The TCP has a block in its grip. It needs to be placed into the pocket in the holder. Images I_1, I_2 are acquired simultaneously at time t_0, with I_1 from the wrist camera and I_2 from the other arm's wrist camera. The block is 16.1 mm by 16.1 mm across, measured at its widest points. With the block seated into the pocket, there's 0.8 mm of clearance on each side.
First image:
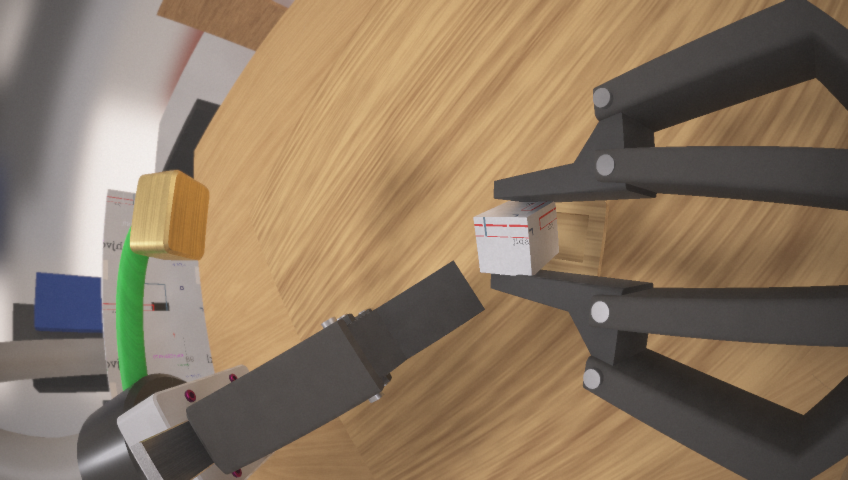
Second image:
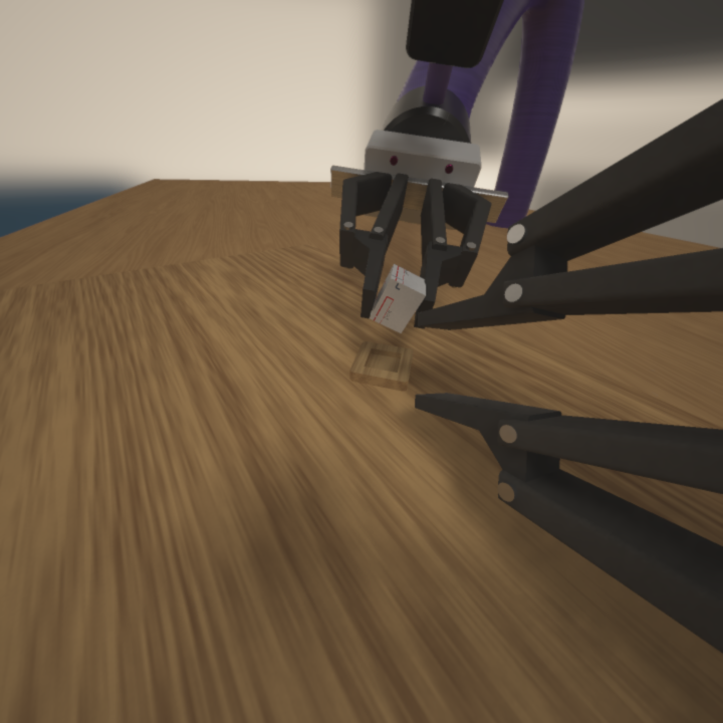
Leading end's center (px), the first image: (533, 226)
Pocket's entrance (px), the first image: (563, 236)
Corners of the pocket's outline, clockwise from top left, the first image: (545, 210), (589, 215), (582, 262), (538, 256)
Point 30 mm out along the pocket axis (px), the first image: (536, 226)
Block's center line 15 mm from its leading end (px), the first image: (512, 239)
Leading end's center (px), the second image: (386, 317)
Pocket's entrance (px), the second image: (383, 359)
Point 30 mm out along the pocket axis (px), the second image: (388, 309)
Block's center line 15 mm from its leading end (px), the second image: (402, 291)
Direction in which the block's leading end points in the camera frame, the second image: [-0.39, 0.67, 0.63]
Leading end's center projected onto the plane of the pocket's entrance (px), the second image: (382, 362)
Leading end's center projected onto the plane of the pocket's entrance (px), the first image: (558, 234)

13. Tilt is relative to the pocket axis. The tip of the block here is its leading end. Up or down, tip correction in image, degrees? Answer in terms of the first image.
Down 21.6°

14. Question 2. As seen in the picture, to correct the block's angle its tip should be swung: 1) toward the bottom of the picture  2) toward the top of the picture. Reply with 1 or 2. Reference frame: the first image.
1

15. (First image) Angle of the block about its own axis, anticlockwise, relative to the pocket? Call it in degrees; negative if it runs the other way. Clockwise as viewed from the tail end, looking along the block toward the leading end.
5.2

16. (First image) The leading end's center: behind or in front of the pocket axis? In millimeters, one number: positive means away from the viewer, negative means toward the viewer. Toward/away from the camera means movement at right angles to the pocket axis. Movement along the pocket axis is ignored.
2.3

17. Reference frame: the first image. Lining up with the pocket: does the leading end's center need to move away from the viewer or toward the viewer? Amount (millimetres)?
2.3 mm toward
